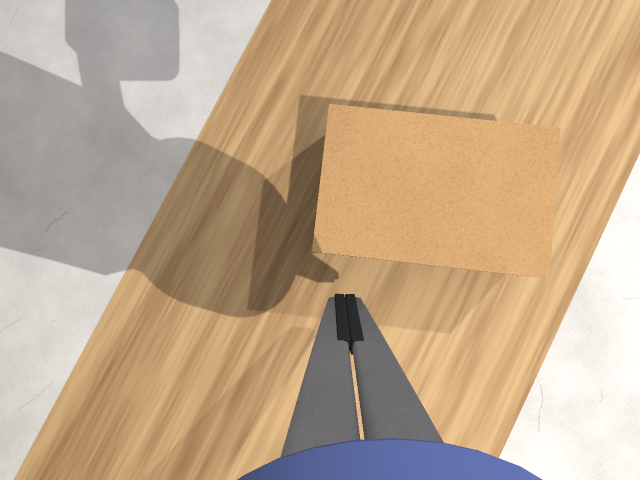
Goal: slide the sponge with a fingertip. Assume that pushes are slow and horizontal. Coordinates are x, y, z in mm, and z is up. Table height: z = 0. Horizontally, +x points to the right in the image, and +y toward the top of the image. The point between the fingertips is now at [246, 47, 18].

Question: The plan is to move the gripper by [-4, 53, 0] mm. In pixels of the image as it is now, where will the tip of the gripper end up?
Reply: [335, 193]

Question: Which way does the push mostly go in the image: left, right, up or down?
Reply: up

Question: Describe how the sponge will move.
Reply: It slides, and turns clockwise by about 25° (seen from above).

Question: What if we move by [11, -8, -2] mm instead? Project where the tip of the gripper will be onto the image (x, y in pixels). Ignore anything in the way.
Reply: [366, 315]

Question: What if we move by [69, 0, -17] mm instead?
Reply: [468, 295]

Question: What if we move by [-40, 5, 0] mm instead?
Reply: [263, 289]

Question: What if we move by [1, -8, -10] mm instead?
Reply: [344, 312]

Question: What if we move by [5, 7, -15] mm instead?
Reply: [351, 283]
